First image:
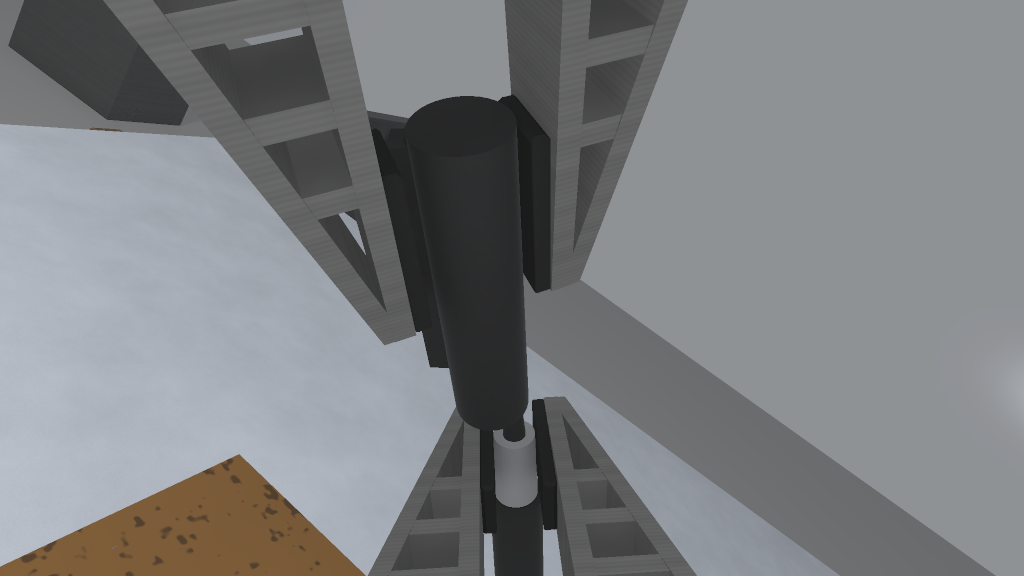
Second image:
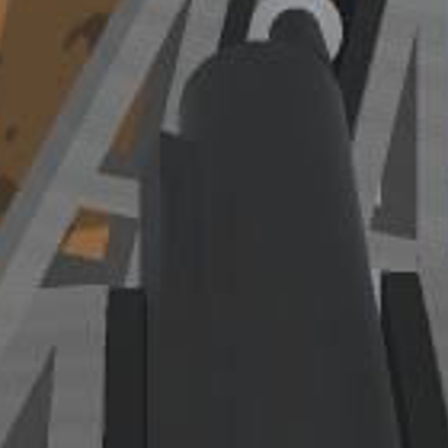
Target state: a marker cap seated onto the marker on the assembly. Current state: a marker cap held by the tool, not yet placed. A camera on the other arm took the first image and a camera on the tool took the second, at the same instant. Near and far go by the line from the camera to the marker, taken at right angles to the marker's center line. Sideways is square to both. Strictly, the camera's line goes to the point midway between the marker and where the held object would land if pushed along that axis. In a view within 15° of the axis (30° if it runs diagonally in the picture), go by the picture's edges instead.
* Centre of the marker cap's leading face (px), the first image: (492, 400)
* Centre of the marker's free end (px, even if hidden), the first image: (512, 391)
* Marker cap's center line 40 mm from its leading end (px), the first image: (465, 164)
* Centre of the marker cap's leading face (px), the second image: (260, 110)
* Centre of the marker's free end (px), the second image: (316, 68)
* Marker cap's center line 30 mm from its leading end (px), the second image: (289, 416)
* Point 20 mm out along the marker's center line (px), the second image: (379, 170)
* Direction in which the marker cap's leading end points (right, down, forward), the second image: [-0.05, -0.44, 0.90]
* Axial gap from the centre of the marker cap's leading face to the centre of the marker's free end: 1.3 mm
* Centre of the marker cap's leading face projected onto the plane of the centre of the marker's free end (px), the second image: (257, 104)
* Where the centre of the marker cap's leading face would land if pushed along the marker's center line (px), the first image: (492, 407)
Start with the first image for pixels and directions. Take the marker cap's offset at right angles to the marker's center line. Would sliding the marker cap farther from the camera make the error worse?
No
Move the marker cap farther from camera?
Yes
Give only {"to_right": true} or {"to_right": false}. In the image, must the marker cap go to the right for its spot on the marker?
{"to_right": true}
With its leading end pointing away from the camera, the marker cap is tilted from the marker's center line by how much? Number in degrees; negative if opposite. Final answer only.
13.8
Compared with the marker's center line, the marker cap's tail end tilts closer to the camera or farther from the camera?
Closer
